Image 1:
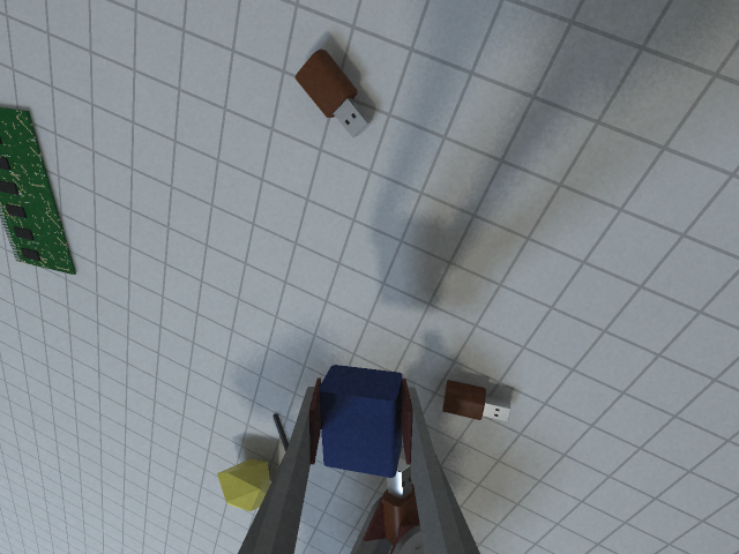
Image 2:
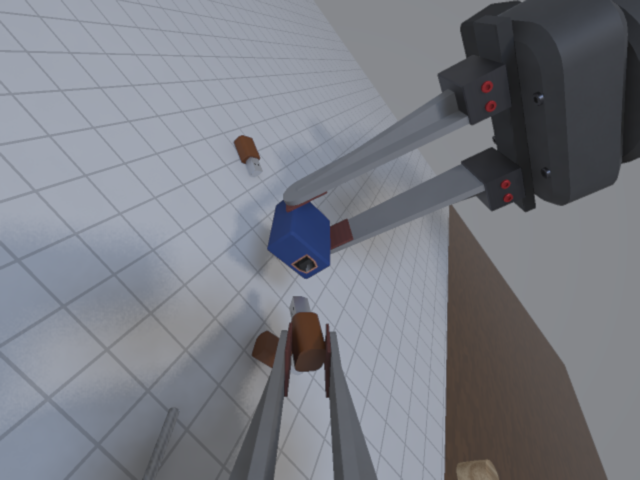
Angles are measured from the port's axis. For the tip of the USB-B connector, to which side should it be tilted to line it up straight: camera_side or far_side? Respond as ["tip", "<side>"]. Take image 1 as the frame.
["tip", "camera_side"]
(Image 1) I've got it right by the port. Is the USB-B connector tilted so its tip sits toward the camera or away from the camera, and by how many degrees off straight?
Tip away from the camera, 12°
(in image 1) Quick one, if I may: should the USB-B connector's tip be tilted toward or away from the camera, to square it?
Toward
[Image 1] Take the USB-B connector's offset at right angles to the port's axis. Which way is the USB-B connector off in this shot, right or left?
It's off to the right.
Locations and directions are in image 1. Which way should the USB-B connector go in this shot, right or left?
It should go left.
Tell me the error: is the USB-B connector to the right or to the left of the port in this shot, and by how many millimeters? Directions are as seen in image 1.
To the right, 9.0 millimeters
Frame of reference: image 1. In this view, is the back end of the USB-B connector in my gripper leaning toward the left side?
No
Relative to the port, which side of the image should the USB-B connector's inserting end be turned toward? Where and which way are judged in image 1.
Right
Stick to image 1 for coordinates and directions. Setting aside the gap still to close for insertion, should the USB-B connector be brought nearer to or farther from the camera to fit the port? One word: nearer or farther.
nearer
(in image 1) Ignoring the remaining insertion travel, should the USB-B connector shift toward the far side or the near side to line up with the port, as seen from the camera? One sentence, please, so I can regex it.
It should shift toward the near side.
